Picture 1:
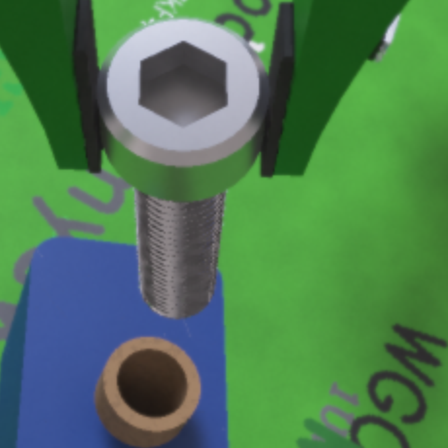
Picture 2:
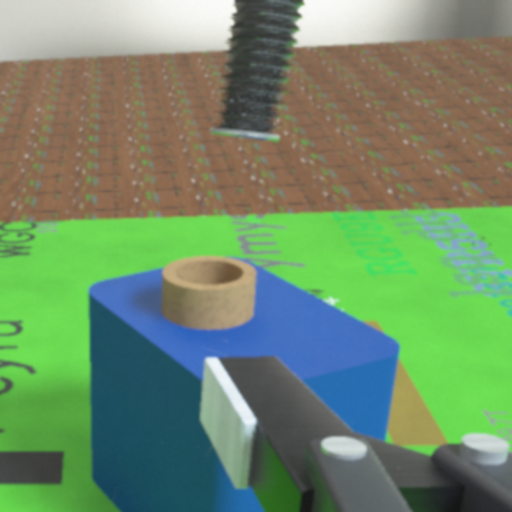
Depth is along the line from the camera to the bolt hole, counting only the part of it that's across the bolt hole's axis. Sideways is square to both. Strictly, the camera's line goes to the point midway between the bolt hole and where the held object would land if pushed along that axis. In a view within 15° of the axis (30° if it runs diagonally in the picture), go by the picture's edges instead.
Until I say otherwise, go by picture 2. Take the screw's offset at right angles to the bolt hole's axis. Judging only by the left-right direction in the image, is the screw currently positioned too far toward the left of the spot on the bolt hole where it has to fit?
No
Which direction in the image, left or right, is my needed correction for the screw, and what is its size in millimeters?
Left, 6 mm
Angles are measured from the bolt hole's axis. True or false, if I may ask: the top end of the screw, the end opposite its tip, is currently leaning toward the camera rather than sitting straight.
False
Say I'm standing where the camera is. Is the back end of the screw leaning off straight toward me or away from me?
Away
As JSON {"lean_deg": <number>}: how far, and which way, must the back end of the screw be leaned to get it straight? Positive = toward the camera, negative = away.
{"lean_deg": 15}
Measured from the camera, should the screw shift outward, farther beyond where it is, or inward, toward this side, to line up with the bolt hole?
Outward
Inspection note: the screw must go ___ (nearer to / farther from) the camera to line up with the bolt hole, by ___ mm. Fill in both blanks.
Farther from, 4 mm
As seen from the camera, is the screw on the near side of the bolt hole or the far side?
near
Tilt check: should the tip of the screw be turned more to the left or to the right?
right
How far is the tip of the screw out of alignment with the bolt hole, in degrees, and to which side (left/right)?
7 degrees, left
